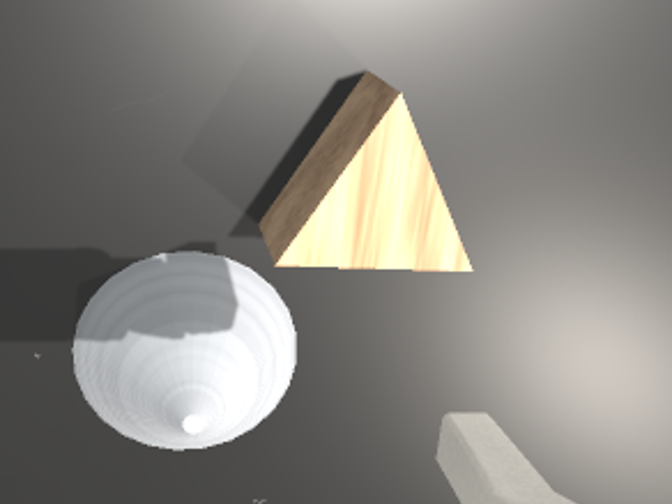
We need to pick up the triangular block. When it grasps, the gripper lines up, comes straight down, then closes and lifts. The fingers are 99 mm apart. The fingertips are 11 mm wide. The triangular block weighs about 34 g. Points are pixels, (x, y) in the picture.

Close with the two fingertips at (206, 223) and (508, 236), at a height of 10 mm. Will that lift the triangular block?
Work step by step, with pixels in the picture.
Way in: clear.
The fingers overlap it by 26 mm from their tips.
Width at the pads: 58 mm
Once gripped, the pads press on it head-on.
Weight: about 34 g
Center of mass: (366, 194), 16 mm horizontally from the middle of where it's gripped
The pads can hold that.
Answer: Yes.
